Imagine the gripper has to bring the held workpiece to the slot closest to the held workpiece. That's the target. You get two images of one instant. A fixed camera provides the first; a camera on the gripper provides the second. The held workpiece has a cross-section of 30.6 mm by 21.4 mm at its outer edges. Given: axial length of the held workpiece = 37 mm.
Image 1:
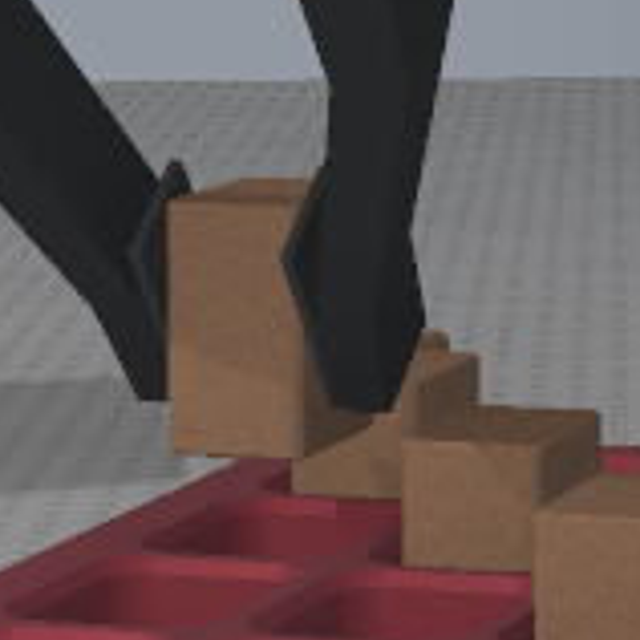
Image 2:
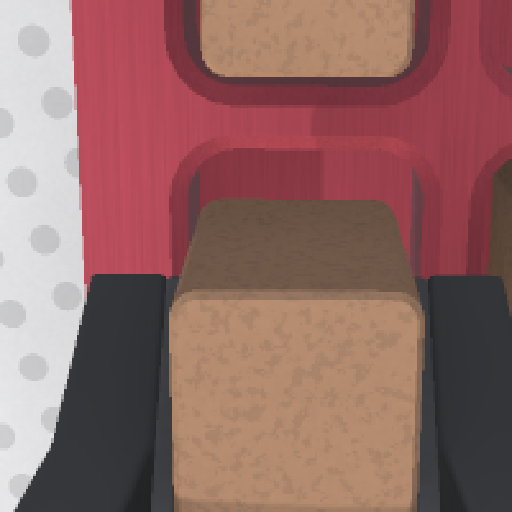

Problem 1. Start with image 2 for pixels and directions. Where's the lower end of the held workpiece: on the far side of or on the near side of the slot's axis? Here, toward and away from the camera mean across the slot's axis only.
Near side
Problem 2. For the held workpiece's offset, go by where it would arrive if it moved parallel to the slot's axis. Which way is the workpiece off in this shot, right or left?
It's off to the left.
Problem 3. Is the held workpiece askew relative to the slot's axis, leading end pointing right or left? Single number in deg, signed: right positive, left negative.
0
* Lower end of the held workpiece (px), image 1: x=273, y=439
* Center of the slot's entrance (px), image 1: x=278, y=526
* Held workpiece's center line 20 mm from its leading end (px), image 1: x=272, y=305
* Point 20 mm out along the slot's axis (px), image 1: x=276, y=392
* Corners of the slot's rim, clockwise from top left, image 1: x=138, y=547, x=240, y=497, x=412, y=506, x=319, y=557
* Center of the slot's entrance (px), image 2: x=304, y=306
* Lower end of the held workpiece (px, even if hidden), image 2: x=296, y=333
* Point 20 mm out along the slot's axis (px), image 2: x=304, y=360
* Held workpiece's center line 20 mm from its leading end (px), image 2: x=296, y=395
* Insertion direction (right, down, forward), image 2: [0.01, -0.36, 0.93]
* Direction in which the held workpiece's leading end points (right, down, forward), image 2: [0.01, -0.36, 0.93]
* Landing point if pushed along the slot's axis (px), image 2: x=297, y=301
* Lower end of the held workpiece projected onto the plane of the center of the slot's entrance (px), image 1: x=274, y=525
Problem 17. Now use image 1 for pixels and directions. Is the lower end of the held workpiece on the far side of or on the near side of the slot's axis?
Far side
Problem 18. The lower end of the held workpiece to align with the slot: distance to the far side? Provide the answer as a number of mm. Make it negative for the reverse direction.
-1.0
